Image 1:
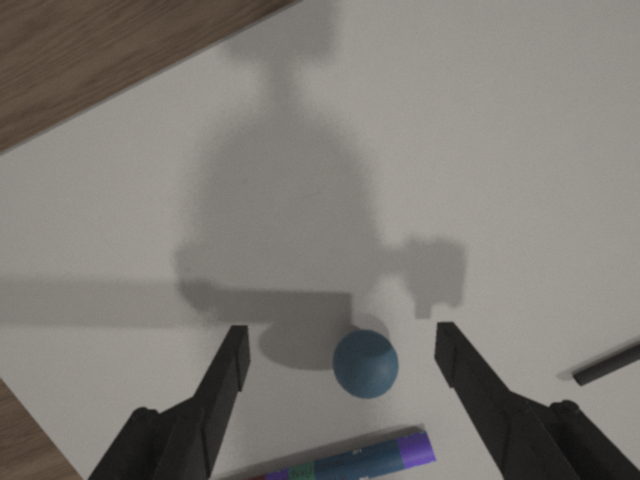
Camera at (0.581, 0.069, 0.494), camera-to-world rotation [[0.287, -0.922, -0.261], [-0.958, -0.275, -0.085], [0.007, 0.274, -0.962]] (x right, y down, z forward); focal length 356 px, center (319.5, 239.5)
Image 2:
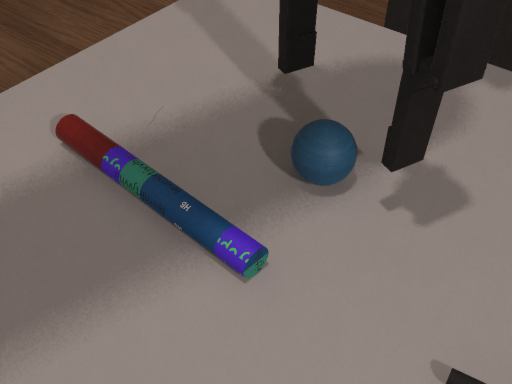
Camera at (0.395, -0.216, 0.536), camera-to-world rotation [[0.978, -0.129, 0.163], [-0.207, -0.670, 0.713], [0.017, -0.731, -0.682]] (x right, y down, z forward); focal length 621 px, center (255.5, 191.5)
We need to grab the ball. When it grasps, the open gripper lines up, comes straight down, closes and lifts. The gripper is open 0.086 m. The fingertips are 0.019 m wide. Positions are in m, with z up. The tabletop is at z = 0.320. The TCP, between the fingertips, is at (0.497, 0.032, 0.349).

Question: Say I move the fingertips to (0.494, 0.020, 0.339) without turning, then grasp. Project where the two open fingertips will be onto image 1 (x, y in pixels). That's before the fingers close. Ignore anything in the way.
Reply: (275, 344) and (450, 341)

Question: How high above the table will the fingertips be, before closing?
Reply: 0.019 m

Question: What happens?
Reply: It's held firmly, and lifts cleanly.
